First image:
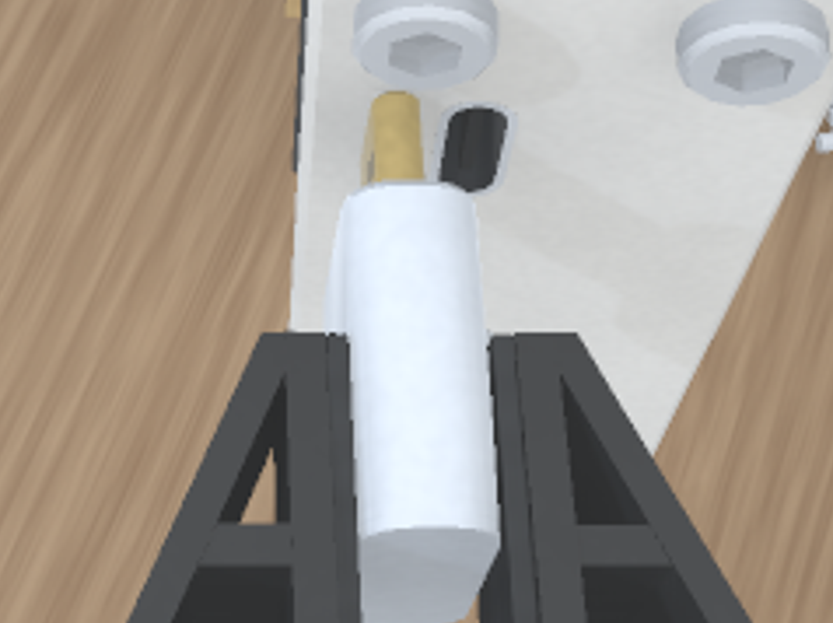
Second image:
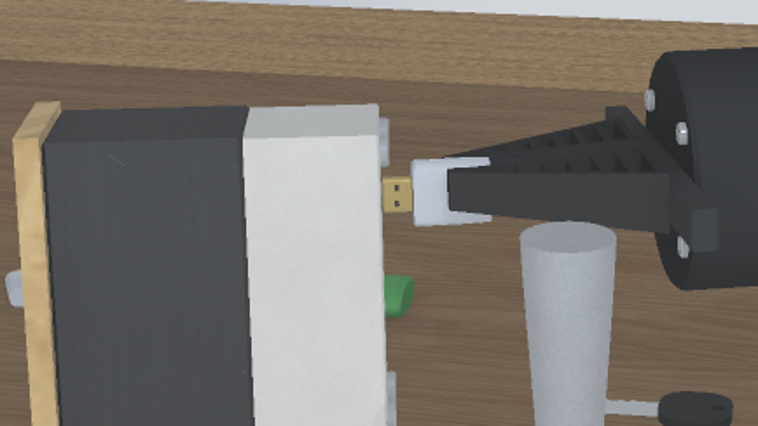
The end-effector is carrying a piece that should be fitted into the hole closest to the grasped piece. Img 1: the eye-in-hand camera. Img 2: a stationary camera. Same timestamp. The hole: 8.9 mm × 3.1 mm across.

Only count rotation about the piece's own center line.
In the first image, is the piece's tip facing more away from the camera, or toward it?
away
